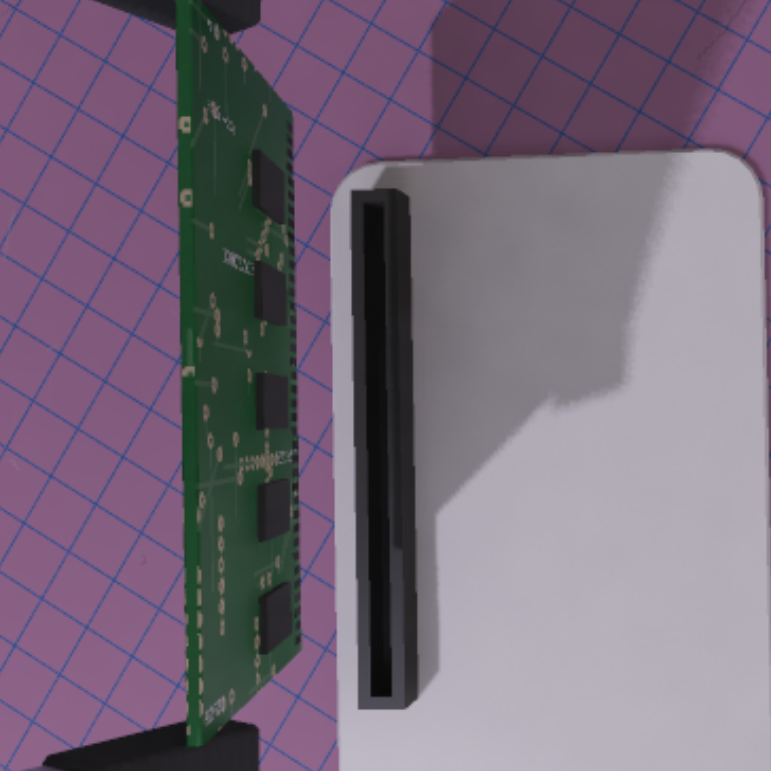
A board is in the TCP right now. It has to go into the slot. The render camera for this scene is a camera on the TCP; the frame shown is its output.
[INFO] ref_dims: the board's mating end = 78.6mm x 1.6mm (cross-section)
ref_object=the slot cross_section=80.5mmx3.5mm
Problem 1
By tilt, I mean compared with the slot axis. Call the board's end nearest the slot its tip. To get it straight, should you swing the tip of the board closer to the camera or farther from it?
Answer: closer

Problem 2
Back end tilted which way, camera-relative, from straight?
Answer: Toward the camera.

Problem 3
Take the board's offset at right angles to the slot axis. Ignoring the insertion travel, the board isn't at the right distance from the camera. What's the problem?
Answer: It's too far from the camera.

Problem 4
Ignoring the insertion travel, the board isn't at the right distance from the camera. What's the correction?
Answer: Bring it closer to the camera.

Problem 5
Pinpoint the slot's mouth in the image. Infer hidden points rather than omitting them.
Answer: [377, 448]

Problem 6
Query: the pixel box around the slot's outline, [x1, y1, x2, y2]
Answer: [362, 201, 392, 696]

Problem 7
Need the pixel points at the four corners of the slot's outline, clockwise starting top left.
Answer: [362, 202], [383, 201], [392, 696], [370, 696]

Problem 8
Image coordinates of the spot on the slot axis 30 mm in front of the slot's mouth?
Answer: [299, 455]

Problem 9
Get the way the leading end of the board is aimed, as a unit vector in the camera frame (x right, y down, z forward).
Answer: [-0.11, 0.01, 0.99]

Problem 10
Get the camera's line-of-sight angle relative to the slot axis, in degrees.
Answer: 20

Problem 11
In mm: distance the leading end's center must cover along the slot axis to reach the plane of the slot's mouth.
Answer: 17.8 mm

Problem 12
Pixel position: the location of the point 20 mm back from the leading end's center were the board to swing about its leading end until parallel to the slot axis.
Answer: [223, 375]

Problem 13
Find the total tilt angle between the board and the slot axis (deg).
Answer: 11
